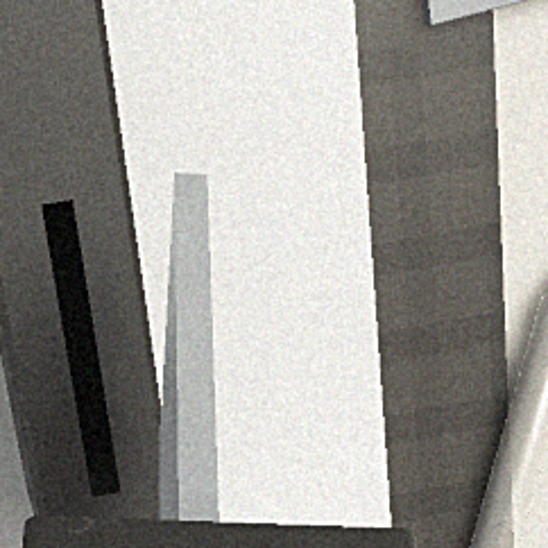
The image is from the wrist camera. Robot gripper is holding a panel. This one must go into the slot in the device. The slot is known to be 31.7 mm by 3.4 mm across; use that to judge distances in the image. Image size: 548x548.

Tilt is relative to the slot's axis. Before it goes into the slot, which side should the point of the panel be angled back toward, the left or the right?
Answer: It should be angled back toward the left.
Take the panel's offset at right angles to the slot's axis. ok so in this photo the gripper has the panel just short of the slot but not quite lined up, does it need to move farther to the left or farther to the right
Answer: farther to the left
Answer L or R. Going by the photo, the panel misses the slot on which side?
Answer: R
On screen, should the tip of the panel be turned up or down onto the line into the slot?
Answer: down
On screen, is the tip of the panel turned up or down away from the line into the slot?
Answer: up
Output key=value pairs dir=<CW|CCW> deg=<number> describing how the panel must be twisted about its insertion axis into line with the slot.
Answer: dir=CCW deg=9
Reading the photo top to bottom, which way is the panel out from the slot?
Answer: Toward the top
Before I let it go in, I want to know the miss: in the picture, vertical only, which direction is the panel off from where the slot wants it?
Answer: Up
